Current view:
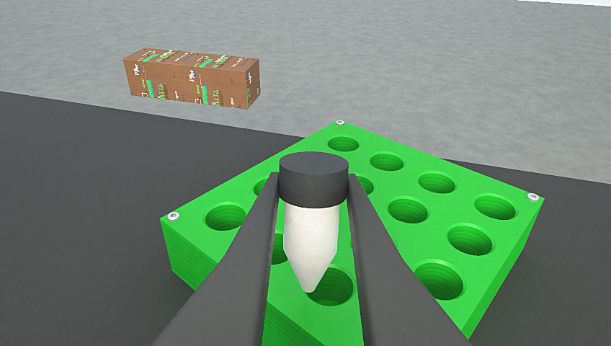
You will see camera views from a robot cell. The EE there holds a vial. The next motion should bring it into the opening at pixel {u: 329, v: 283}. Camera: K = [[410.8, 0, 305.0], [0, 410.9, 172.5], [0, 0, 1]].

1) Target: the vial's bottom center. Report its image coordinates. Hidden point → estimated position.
[308, 288]
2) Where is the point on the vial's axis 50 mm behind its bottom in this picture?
[313, 181]
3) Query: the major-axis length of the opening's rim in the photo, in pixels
49 px
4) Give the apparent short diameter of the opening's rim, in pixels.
38 px
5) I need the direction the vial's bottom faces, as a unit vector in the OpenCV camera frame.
[-0.03, 0.94, 0.35]
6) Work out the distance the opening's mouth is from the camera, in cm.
19.9 cm
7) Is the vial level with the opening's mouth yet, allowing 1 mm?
no
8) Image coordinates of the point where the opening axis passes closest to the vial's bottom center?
[329, 270]
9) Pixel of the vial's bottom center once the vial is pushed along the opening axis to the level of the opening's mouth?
[308, 301]
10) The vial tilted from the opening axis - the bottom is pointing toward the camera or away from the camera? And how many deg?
toward, 13 degrees
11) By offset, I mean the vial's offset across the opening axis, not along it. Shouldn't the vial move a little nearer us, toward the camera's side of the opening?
No
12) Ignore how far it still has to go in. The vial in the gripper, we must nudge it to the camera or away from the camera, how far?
Away from the camera, 10.9 mm.
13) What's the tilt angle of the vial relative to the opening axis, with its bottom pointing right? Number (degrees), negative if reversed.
0
